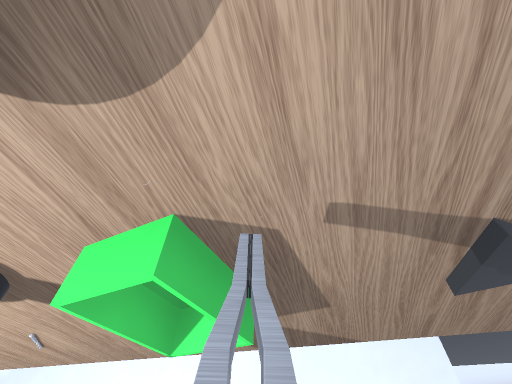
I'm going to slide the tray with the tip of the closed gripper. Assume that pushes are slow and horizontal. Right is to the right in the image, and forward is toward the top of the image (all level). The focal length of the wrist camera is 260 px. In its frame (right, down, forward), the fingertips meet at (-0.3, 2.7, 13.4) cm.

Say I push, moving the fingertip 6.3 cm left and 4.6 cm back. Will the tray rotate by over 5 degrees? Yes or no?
Yes

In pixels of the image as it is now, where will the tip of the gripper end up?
(153, 286)

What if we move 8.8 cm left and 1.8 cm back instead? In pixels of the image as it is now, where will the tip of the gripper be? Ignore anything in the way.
(96, 261)

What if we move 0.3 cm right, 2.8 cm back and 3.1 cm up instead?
(254, 327)
